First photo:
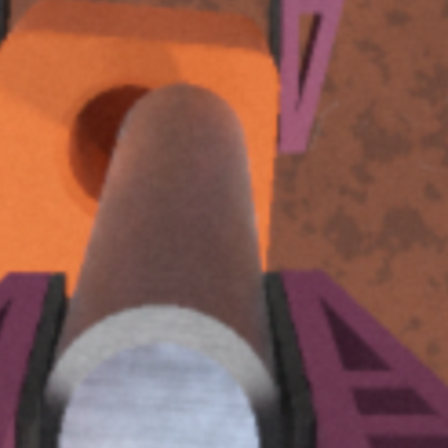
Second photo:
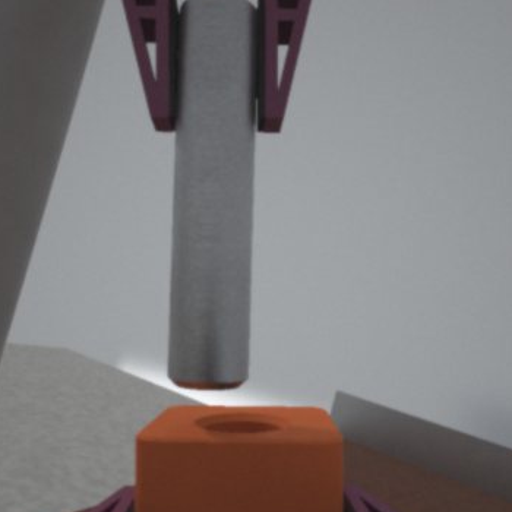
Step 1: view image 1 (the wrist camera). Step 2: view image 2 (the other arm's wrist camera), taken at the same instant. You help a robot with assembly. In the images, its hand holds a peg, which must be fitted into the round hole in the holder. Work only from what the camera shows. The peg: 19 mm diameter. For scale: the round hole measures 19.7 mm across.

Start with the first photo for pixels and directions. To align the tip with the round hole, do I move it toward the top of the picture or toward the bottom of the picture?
down
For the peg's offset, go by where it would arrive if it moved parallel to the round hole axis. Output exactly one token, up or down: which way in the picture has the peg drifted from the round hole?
up
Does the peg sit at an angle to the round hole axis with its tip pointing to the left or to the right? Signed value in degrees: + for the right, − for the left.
1
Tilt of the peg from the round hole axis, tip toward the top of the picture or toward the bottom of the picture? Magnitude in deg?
down, 1 degree
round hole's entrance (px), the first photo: (129, 151)
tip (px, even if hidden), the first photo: (182, 145)
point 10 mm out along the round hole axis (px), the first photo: (126, 169)
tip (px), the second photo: (207, 385)
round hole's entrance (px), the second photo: (242, 421)
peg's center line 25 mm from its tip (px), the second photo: (211, 279)
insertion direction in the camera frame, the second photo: [0.00, 1.00, -0.05]
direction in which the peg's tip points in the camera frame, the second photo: [-0.03, 1.00, -0.04]
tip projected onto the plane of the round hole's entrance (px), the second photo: (207, 425)
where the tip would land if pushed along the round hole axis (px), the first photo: (182, 130)
